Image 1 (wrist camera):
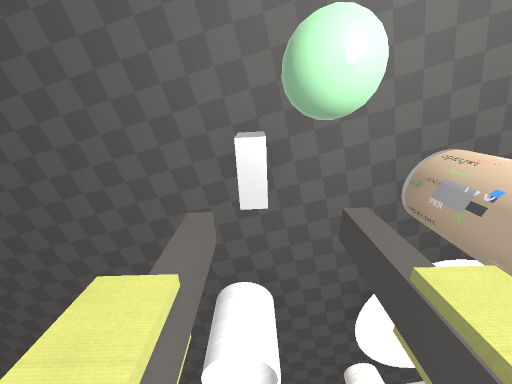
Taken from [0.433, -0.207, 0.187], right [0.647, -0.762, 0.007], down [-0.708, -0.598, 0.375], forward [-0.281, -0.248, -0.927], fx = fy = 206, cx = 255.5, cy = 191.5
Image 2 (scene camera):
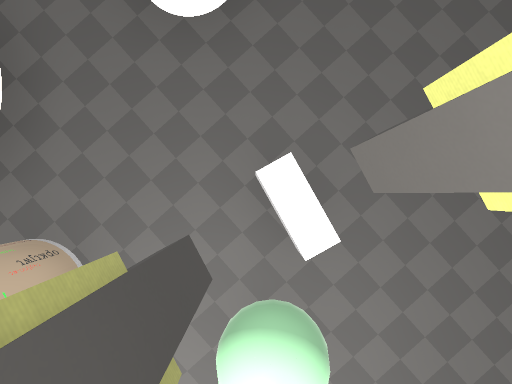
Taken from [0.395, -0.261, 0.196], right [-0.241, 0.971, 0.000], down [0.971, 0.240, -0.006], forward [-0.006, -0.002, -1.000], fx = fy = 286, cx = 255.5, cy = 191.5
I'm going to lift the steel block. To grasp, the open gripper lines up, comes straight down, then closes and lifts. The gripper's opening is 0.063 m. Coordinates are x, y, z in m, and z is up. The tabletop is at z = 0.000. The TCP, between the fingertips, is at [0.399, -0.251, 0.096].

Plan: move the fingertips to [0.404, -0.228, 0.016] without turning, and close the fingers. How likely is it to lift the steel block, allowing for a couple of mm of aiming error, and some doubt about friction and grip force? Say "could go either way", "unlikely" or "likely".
likely

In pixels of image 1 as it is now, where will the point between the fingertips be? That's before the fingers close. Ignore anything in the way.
[251, 155]

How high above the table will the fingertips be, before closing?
0.016 m
